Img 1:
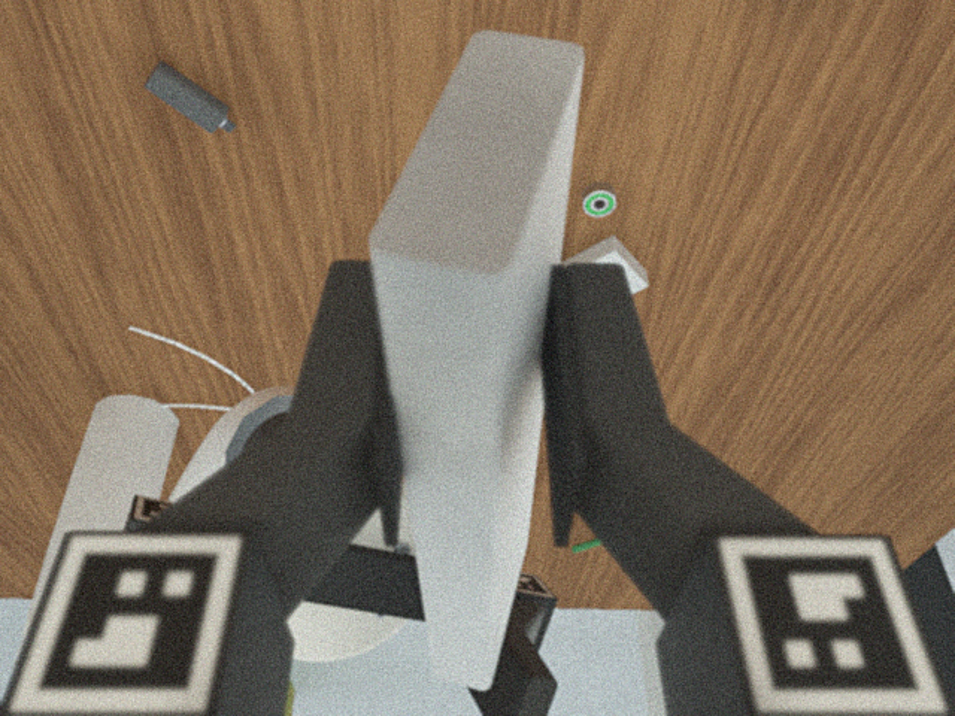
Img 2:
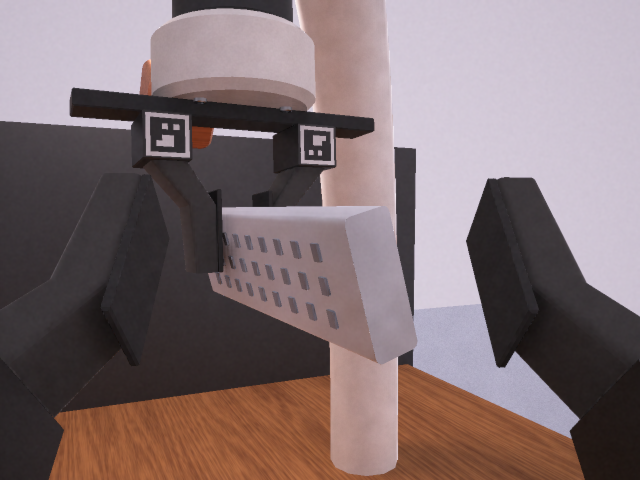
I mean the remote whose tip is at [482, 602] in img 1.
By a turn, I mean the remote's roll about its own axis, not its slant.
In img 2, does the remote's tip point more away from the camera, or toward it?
Toward

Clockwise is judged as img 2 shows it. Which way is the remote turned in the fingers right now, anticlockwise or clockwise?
Anticlockwise

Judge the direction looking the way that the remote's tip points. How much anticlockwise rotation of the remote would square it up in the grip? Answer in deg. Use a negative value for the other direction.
16

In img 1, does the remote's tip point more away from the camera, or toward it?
Away
